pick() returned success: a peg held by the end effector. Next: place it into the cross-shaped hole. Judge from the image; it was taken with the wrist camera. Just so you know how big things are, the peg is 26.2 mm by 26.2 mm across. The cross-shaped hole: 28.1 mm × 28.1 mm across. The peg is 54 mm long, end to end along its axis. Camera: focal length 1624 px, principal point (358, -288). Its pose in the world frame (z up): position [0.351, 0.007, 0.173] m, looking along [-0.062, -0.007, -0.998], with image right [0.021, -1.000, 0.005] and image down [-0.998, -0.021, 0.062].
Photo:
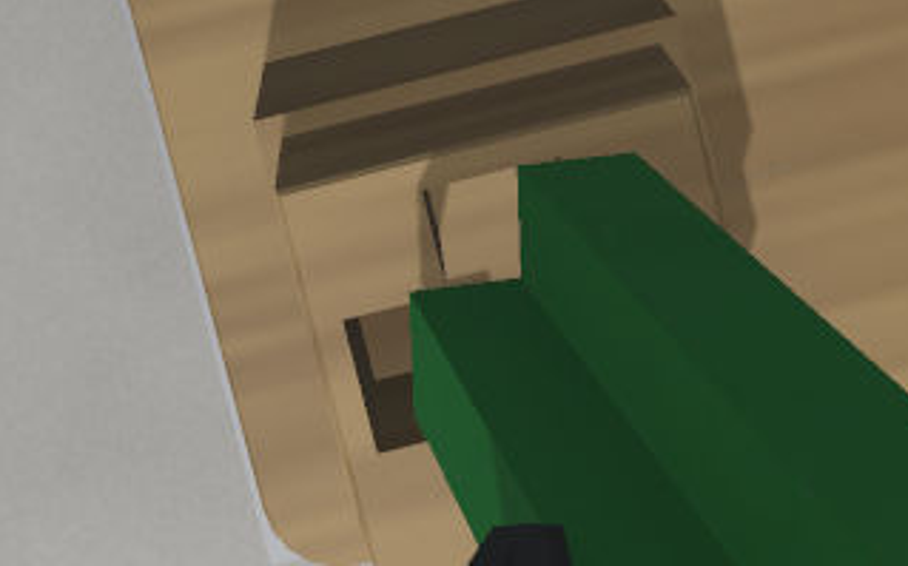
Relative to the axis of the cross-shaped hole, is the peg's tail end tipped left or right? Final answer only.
Right
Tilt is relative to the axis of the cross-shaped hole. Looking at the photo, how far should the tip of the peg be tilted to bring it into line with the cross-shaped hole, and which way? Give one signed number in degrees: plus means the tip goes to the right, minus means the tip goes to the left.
10.9°
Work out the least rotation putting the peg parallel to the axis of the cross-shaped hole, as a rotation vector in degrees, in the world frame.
[-11, 0, 0]
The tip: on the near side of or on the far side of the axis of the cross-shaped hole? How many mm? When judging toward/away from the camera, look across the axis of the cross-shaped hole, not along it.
2.6 mm to the near side
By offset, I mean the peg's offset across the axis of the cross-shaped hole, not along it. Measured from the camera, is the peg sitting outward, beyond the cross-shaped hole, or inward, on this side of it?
Inward
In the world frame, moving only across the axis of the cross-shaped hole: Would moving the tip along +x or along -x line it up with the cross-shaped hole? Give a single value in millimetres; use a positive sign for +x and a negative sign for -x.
-3.6
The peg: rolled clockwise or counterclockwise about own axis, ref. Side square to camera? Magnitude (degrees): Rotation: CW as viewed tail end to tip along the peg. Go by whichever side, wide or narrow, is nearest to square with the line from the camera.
34.6° clockwise
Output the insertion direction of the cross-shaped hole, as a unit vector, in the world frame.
[0.00, 0.00, -1.00]
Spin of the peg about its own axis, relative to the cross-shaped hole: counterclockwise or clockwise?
Clockwise
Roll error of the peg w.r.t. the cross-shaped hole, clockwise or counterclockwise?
Clockwise
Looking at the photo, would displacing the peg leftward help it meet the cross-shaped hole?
Yes
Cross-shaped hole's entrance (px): (534, 343)
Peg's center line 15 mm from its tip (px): (658, 428)
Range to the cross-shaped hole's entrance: 13.7 cm
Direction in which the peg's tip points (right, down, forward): [-0.20, -0.06, 0.98]
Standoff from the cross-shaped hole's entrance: 5.3 mm
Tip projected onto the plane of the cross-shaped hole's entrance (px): (572, 300)
